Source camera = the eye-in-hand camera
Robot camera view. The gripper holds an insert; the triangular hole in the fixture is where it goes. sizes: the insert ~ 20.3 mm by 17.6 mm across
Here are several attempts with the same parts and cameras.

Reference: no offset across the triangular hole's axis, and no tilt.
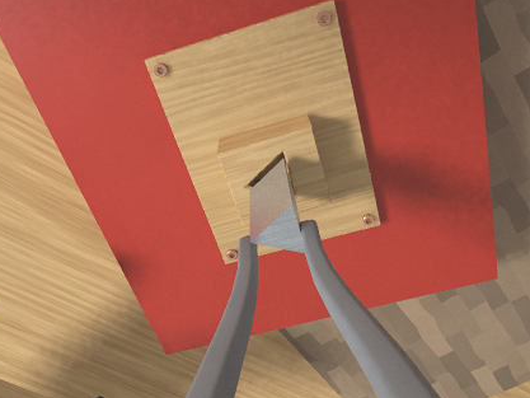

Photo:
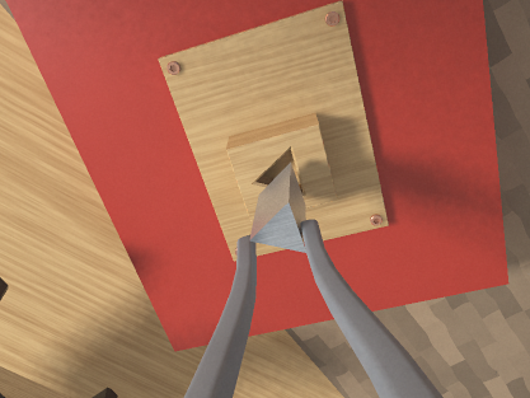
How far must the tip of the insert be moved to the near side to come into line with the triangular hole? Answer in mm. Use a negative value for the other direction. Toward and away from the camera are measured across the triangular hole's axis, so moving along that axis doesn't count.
2

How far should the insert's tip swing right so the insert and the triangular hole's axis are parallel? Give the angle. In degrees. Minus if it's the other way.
-3

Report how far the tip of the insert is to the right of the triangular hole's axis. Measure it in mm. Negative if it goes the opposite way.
0

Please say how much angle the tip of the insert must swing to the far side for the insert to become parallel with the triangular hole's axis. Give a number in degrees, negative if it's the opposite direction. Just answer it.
-2
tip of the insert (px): (284, 187)
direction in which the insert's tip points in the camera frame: [0.11, -0.37, 0.92]

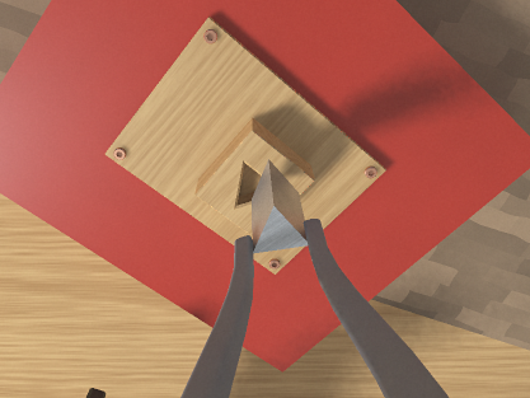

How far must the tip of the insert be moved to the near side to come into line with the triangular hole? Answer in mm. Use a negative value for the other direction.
-7

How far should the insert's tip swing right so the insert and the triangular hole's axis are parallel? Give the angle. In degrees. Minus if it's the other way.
1

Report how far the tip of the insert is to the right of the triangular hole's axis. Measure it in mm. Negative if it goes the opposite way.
8

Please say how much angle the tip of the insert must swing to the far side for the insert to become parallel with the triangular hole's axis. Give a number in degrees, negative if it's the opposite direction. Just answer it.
1
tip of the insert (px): (272, 184)
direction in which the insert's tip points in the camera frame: [0.00, -0.43, 0.90]

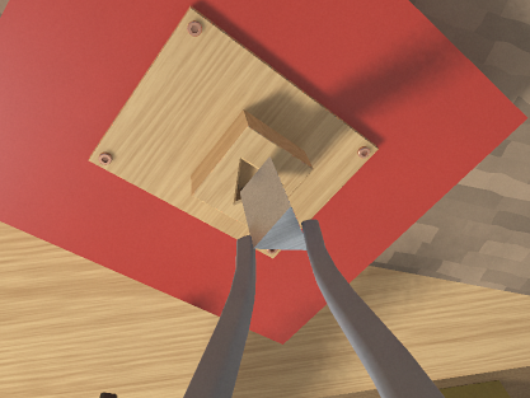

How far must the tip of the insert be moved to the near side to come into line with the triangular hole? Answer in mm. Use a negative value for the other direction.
-4

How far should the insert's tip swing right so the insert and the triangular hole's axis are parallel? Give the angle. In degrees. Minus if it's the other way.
1

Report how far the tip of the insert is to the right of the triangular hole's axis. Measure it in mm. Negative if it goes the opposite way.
5

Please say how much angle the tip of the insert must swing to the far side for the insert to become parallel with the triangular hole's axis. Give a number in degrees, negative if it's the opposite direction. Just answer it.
-3
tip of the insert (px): (265, 181)
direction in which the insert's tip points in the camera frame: [-0.13, -0.46, 0.88]

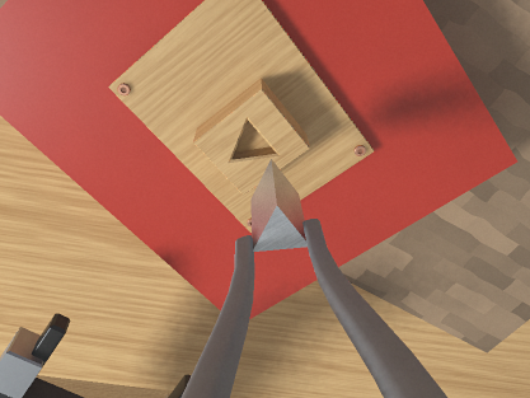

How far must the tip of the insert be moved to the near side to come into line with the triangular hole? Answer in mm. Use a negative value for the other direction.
6

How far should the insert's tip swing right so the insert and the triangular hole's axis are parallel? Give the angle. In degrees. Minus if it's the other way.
0

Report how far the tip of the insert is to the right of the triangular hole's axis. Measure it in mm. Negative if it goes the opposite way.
9

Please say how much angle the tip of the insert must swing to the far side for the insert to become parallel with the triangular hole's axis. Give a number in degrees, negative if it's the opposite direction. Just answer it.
-3
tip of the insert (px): (273, 183)
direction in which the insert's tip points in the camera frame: [0.00, -0.43, 0.90]

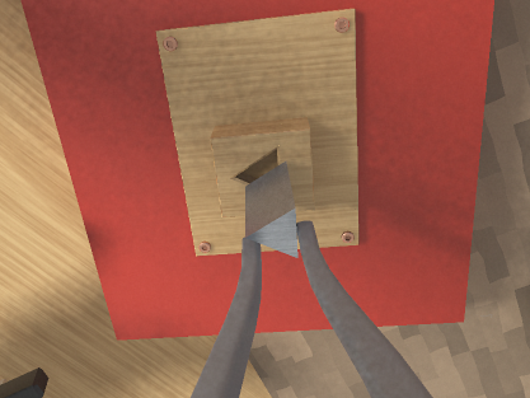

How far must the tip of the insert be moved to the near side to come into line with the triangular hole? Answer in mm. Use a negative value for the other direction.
3

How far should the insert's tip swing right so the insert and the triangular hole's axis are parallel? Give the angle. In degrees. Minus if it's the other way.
3

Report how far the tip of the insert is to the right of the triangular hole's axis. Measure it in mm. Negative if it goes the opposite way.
4

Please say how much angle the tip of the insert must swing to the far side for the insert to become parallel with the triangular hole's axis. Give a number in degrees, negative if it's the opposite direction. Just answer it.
3
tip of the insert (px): (273, 184)
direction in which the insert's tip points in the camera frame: [0.00, -0.43, 0.90]
